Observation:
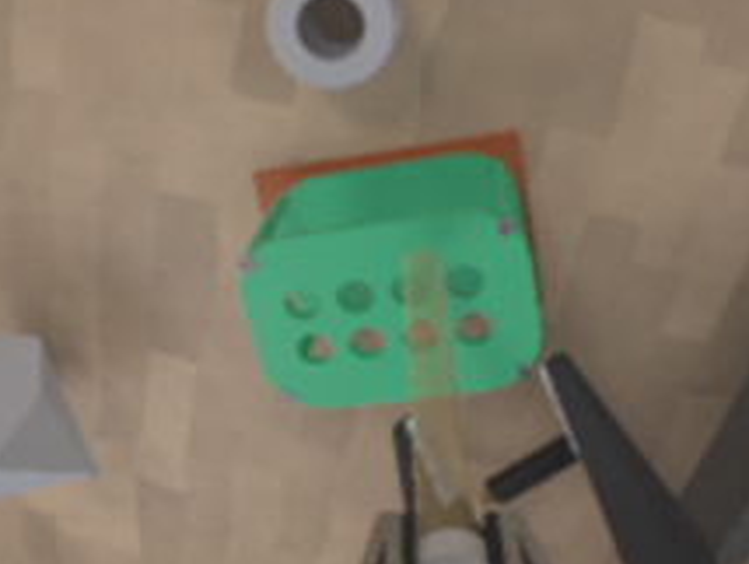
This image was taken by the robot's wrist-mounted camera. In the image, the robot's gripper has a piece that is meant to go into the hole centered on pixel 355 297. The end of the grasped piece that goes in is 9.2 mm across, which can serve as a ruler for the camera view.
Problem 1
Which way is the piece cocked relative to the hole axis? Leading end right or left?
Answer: left
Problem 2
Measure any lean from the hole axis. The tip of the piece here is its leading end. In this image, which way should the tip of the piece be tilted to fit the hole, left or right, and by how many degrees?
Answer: Right, 5 degrees
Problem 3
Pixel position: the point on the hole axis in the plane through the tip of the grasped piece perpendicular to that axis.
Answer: (352, 309)
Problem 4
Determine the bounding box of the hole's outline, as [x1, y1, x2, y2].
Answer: [336, 280, 373, 313]
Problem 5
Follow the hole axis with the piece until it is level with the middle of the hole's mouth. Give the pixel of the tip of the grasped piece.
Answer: (422, 250)
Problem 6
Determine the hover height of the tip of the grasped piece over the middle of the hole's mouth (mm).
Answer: 6.8
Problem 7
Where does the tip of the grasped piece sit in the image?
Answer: (421, 261)
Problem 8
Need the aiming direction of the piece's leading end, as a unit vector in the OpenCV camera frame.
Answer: [0.00, -0.32, 0.95]
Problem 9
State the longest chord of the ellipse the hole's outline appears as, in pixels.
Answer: 38
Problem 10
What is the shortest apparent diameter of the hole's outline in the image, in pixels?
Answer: 32
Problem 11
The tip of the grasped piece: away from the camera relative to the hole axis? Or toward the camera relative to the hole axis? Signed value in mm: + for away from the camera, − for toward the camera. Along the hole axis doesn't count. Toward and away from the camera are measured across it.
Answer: -17.3
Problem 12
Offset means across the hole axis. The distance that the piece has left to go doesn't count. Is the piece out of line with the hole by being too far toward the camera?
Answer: Yes
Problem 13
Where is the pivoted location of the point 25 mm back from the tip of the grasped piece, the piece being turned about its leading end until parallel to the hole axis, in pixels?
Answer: (416, 309)
